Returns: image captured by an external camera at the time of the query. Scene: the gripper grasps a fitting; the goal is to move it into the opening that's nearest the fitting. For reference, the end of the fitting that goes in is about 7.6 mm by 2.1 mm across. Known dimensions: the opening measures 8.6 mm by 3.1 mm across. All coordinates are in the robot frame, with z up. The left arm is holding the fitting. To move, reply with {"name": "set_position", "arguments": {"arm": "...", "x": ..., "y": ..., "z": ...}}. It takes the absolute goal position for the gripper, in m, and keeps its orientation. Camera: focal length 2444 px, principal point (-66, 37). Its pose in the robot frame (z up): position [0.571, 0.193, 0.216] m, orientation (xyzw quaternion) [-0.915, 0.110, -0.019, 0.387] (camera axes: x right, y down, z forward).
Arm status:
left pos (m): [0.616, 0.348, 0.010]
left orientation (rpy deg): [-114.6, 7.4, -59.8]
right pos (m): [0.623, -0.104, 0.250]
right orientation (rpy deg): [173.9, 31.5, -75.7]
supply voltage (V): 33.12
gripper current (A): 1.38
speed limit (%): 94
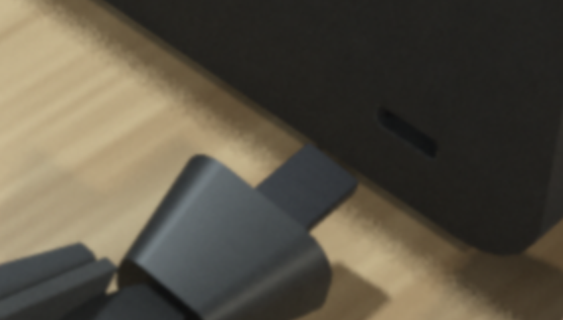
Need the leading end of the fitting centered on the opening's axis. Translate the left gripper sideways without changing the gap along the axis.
{"name": "set_position", "arguments": {"arm": "left", "x": 0.617, "y": 0.346, "z": 0.010}}

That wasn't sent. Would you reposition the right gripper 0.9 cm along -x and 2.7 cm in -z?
{"name": "set_position", "arguments": {"arm": "right", "x": 0.614, "y": -0.104, "z": 0.223}}
